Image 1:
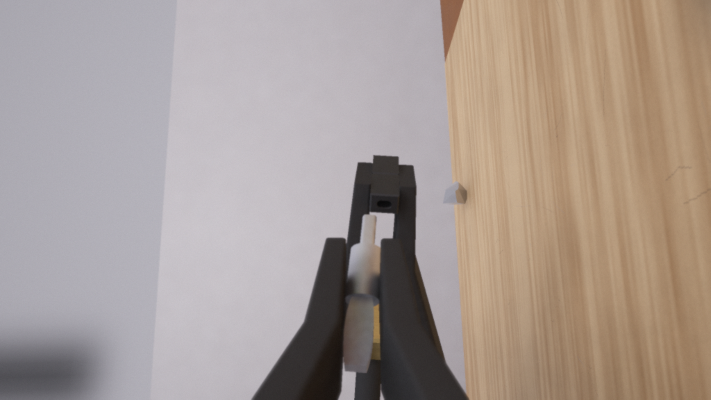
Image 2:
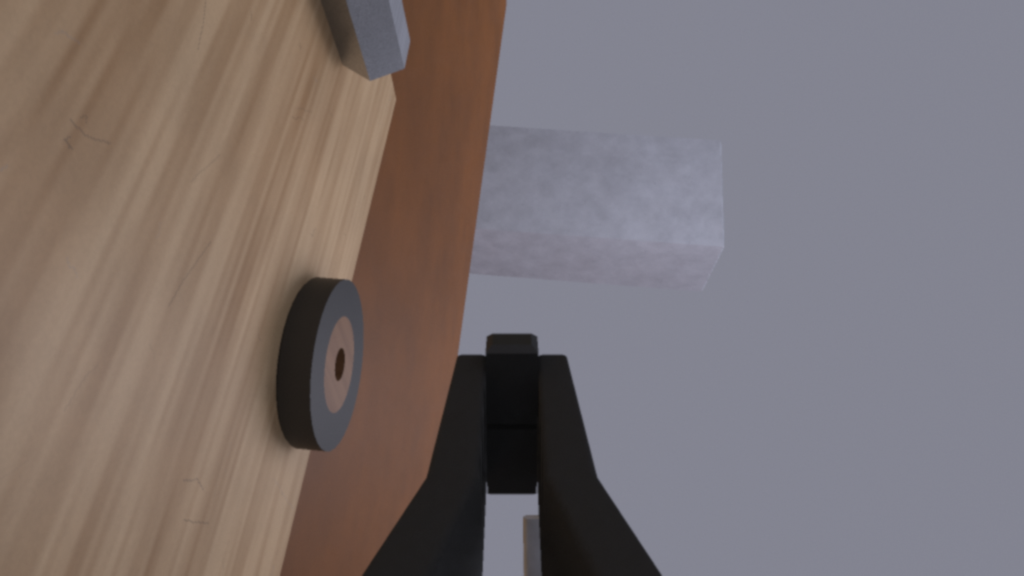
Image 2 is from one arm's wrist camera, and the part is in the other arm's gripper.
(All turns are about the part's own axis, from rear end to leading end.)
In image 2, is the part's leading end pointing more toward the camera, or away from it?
toward
